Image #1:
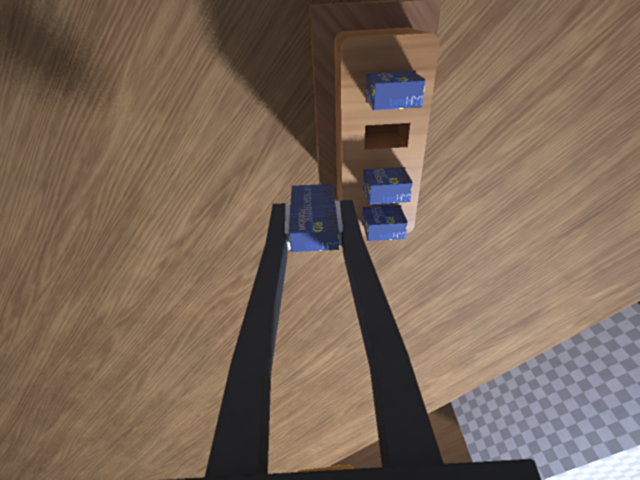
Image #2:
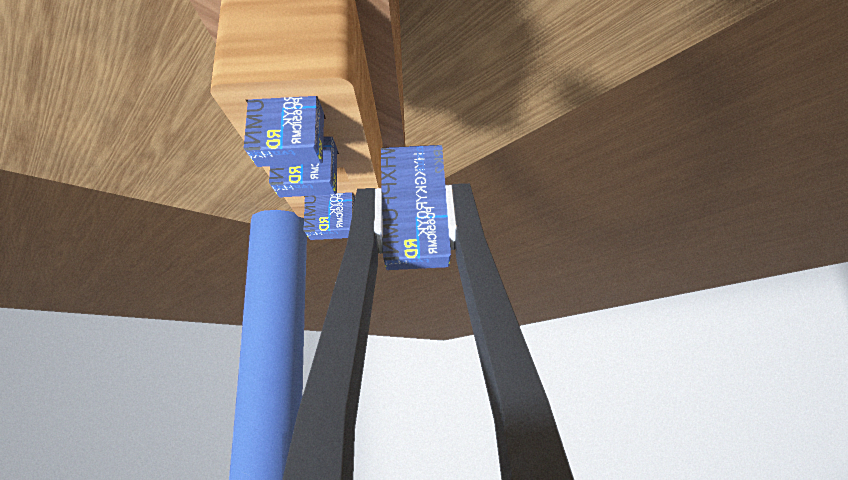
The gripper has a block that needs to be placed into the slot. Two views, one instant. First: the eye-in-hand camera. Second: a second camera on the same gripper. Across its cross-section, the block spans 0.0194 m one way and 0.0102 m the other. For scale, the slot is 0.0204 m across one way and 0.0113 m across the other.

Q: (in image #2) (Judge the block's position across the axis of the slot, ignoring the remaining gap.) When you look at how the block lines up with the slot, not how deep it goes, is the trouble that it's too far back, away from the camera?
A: No
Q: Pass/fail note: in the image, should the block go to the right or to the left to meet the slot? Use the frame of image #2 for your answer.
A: To the left
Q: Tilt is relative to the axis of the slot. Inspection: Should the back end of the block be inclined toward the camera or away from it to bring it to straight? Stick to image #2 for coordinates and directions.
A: The back end should be inclined 2° away from the camera.
